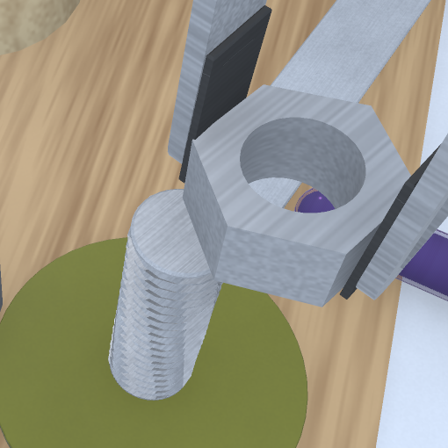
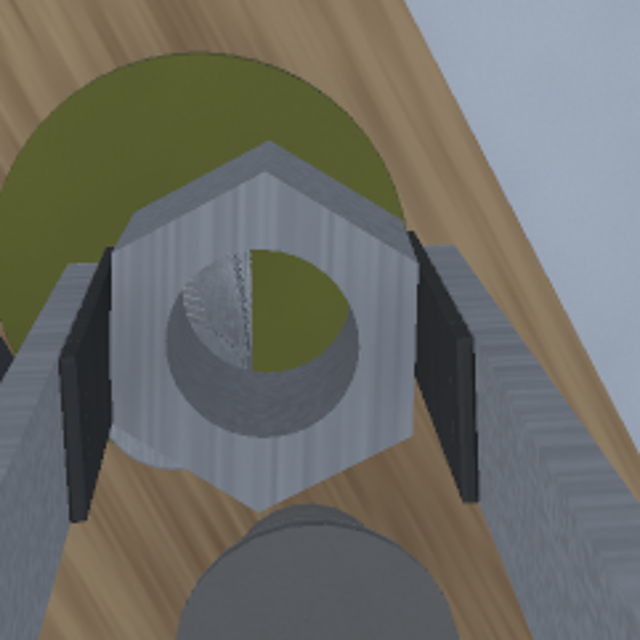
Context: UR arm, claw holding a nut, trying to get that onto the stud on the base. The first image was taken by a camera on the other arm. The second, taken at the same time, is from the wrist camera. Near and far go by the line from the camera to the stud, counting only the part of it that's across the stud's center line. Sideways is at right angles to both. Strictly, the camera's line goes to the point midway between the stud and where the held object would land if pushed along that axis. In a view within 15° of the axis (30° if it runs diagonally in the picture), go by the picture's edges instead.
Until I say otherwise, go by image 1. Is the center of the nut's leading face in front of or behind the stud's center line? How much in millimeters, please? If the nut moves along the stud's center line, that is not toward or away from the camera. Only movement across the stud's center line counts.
7.6 mm behind
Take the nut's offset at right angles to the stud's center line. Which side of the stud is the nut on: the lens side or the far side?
the far side
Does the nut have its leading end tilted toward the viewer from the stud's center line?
Yes
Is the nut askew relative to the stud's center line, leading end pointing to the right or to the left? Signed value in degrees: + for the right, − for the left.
2.4
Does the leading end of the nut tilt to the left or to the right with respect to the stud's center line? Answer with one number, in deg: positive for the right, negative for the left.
2.4
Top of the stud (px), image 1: (183, 230)
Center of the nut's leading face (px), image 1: (282, 221)
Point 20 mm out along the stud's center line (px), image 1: (199, 165)
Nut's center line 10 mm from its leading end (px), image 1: (293, 188)
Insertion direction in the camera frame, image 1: [0.04, 0.53, 0.85]
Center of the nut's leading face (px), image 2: (266, 290)
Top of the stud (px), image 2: (173, 397)
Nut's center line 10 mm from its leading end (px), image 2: (263, 320)
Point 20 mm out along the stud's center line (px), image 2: (160, 481)
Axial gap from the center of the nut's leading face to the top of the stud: 1.0 mm
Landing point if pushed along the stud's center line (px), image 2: (266, 288)
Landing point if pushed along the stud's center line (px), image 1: (281, 224)
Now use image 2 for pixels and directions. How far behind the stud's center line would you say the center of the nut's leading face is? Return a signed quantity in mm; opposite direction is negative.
-14.5
